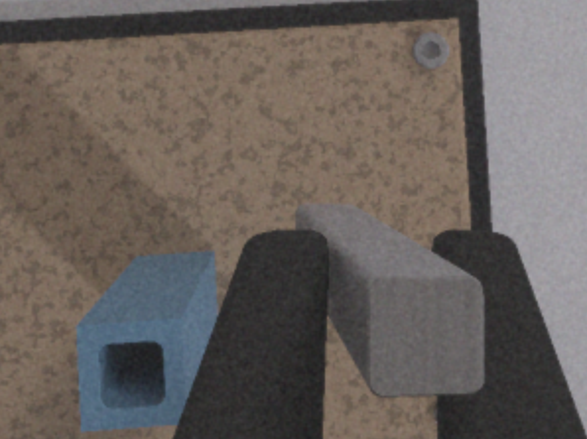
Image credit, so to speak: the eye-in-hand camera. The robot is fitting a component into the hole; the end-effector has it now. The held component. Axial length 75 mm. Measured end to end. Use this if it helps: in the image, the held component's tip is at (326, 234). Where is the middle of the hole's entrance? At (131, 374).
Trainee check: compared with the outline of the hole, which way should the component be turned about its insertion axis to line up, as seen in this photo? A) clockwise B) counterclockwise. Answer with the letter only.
B

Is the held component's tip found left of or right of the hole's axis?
Right

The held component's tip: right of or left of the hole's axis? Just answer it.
Right

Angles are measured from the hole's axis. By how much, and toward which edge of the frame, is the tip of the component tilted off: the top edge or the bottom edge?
3° toward the bottom edge

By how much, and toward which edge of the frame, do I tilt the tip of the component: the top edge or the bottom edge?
3° toward the top edge

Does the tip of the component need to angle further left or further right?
Further right

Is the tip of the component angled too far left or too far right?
Too far left

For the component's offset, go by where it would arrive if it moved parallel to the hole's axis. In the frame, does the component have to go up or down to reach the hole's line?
It has to go down in the frame.

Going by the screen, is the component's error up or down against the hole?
The error is up on the screen.

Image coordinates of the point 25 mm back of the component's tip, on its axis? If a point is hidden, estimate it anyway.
(346, 255)

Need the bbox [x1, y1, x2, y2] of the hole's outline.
[97, 340, 165, 409]

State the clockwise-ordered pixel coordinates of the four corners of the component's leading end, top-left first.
(295, 203), (356, 203), (356, 264), (295, 265)

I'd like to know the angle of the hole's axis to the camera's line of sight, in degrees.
15

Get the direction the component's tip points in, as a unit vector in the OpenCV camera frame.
[-0.12, 0.10, 0.99]

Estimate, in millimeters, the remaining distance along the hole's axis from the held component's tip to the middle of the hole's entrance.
17.1 mm

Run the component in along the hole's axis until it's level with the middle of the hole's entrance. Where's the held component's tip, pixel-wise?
(324, 217)

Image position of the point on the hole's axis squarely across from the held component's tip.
(112, 410)

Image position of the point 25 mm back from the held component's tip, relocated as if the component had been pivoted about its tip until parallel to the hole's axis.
(330, 267)
